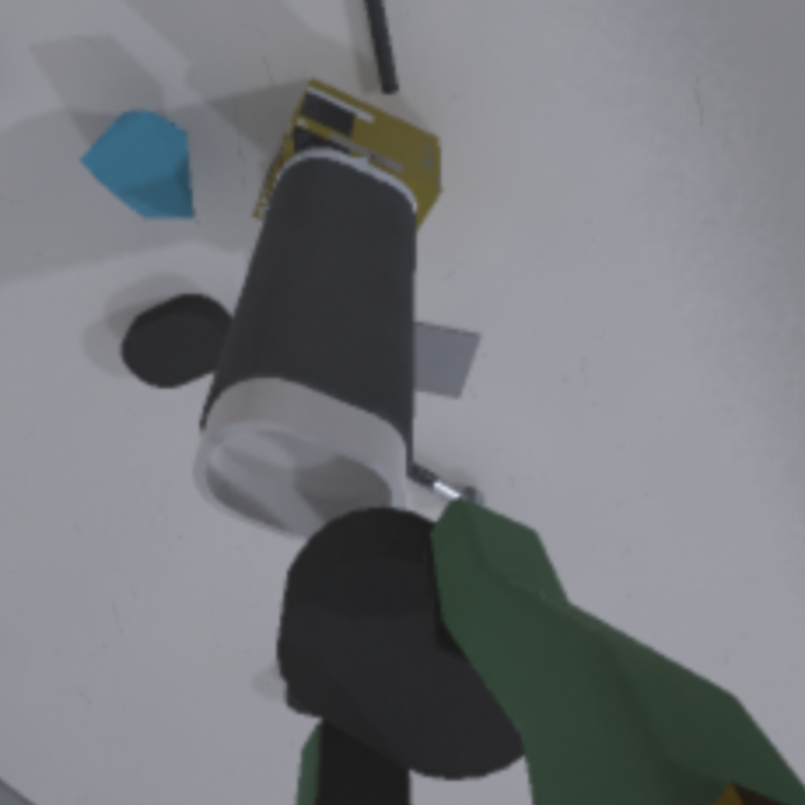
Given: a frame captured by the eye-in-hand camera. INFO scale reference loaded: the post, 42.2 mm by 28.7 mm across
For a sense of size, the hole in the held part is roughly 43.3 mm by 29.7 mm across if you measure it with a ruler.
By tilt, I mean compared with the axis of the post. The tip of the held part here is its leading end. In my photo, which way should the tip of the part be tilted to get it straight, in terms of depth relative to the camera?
Toward the camera
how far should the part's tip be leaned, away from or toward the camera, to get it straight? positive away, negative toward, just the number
-15.7°
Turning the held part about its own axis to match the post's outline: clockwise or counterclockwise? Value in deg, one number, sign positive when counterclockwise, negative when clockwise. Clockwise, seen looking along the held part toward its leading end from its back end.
10.9
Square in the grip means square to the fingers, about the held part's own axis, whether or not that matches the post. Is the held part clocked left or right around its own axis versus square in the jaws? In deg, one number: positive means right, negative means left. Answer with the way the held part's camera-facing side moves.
10.9
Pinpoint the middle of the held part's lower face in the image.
(415,613)
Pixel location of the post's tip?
(299,489)
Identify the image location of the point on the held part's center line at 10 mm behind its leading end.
(419,659)
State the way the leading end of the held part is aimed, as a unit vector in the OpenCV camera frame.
[0.01, -0.27, 0.96]
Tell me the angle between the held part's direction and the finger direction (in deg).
0.0 degrees
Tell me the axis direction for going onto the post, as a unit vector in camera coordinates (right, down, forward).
[0.07, -0.52, 0.85]
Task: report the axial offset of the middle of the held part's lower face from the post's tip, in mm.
25.6 mm
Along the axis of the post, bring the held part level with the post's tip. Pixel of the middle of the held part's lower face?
(416,493)
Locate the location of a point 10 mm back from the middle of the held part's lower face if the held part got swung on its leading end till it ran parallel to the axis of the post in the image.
(415,671)
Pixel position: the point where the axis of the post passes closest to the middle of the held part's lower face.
(280,607)
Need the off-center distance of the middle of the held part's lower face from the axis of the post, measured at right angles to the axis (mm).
22.8 mm
